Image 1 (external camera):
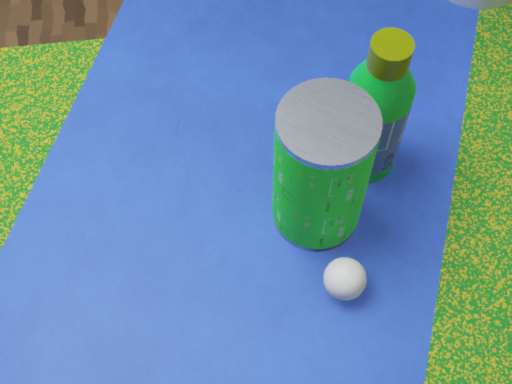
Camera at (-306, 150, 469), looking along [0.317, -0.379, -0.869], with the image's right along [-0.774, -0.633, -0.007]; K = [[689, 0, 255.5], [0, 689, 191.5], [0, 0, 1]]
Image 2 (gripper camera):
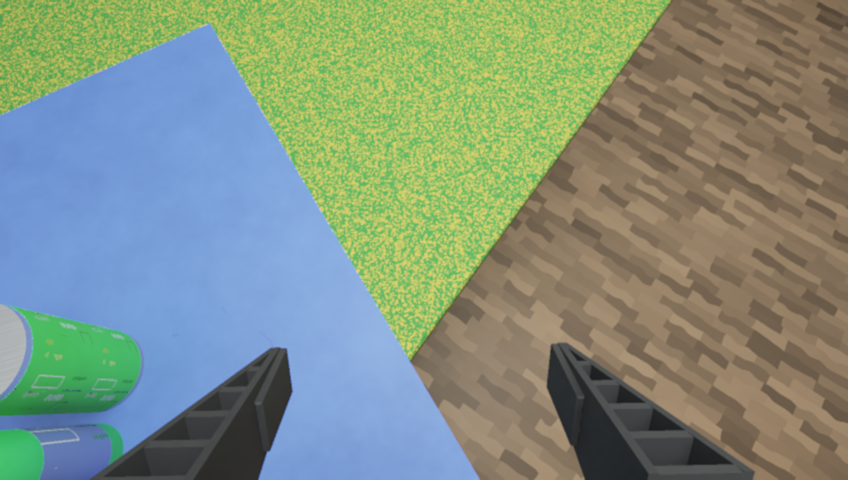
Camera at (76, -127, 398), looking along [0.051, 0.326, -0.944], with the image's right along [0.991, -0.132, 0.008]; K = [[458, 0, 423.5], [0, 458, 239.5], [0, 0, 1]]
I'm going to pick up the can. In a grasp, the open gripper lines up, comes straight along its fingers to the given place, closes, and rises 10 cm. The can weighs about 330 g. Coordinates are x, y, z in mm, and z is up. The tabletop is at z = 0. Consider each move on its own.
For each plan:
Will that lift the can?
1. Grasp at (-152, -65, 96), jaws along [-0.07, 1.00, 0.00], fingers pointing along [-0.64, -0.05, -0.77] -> No
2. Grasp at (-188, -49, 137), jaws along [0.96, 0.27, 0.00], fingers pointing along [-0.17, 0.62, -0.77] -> No
